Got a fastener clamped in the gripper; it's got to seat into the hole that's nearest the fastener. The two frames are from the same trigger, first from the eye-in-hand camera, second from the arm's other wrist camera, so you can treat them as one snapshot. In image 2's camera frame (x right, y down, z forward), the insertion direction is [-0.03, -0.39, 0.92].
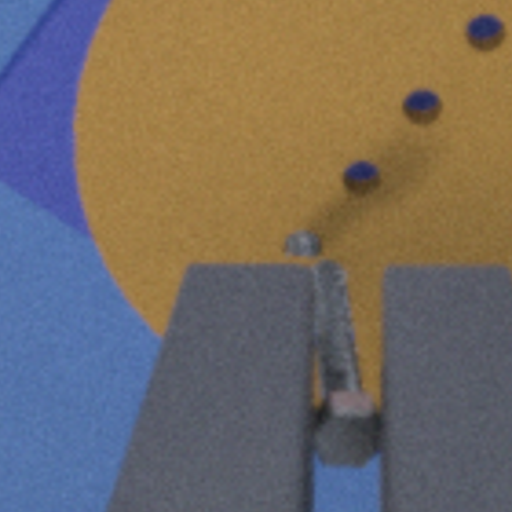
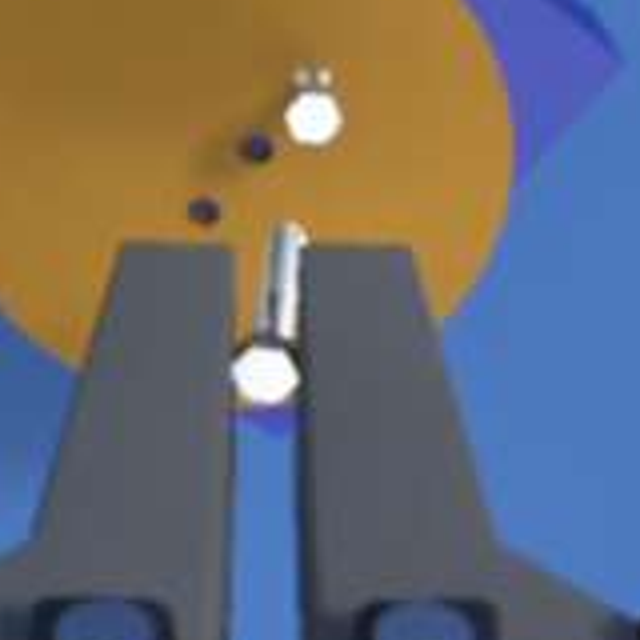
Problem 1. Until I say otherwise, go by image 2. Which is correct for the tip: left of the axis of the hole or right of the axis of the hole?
Right

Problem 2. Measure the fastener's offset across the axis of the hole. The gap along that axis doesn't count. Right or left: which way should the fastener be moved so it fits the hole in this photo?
left

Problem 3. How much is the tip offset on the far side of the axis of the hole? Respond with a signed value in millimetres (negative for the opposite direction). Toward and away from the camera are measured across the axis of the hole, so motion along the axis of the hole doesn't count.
0

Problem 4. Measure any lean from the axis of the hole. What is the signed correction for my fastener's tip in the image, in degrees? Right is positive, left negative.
-5°

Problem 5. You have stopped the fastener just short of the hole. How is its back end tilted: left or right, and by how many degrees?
Left, 5°
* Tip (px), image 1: (325, 274)
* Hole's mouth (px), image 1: (361, 178)
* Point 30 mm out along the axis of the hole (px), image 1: (362, 363)
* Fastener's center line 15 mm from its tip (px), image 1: (340, 383)
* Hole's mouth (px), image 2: (256, 149)
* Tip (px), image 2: (286, 237)
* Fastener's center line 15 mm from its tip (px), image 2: (271, 327)
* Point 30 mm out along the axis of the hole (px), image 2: (252, 310)
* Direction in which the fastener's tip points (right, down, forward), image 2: [0.06, -0.38, 0.92]
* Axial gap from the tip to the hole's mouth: 18 mm
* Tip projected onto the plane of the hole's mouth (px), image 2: (285, 151)
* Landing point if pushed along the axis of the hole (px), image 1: (329, 176)

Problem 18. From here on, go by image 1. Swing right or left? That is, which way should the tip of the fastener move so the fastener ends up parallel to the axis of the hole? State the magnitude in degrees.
5 degrees right

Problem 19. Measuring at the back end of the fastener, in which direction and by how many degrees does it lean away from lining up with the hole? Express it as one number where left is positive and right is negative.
-5°
